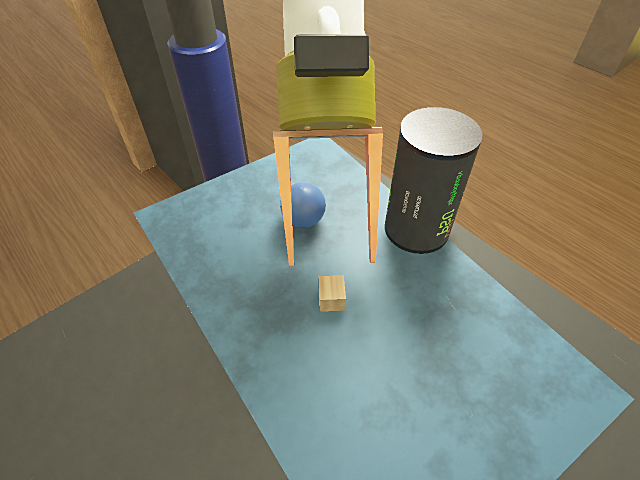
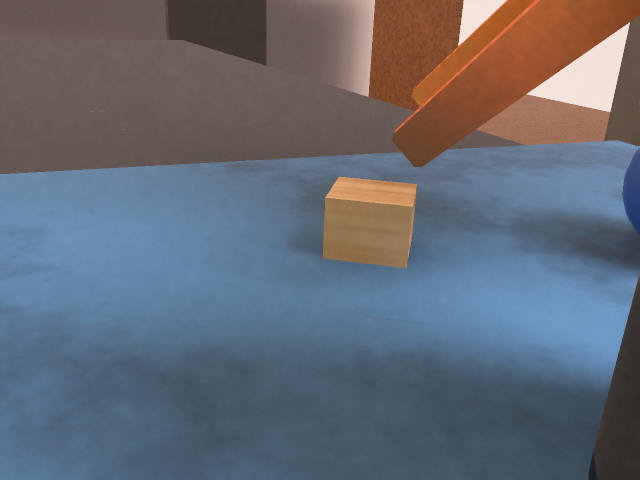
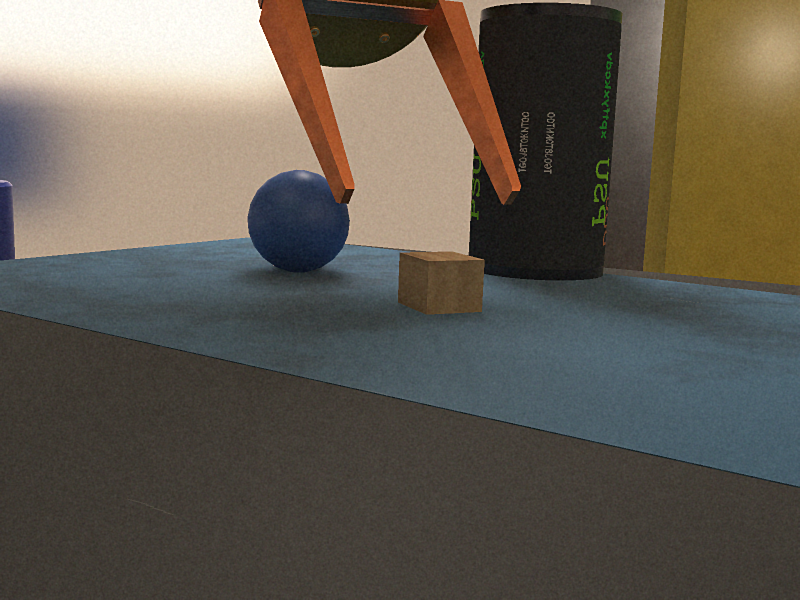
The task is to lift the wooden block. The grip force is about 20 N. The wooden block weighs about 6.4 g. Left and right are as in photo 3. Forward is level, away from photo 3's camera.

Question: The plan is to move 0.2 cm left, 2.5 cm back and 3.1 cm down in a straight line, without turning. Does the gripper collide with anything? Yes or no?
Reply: No
